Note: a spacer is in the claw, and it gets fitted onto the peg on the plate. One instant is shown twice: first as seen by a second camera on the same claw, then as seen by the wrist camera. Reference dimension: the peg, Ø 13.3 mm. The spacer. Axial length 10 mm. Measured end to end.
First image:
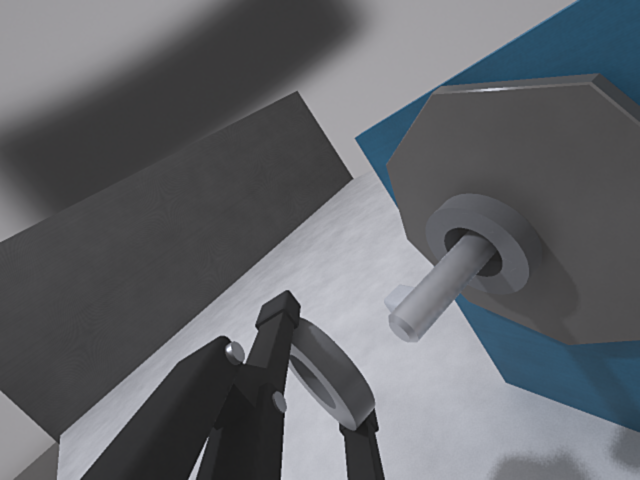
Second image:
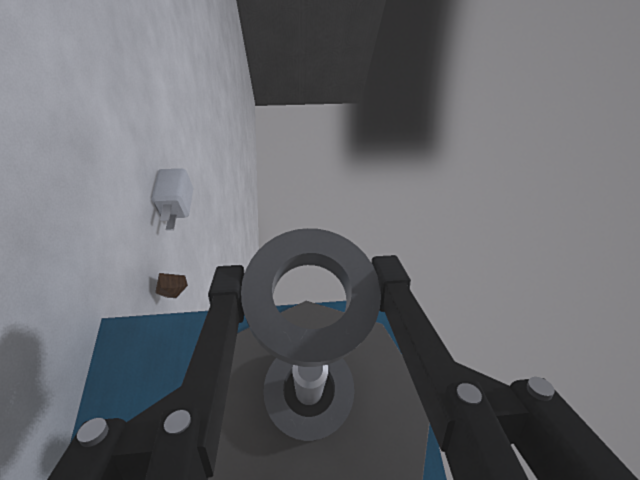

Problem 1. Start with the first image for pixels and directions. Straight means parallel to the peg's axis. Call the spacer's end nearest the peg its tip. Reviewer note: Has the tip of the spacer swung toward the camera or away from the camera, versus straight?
The tip has swung 5° away from the camera.
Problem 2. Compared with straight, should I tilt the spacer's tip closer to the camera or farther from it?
Closer to the camera.
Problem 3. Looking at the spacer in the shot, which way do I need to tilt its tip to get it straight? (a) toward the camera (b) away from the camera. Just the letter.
a
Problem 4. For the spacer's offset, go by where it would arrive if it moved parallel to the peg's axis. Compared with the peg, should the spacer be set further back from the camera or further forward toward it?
Further forward
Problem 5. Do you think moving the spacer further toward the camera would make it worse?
No
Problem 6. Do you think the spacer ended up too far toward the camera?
No
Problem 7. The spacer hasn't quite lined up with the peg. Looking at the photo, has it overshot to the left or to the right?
It has overshot to the left.
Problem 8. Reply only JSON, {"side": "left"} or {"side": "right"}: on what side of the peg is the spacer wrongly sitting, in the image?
{"side": "left"}
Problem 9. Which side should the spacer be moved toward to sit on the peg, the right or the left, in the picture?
right
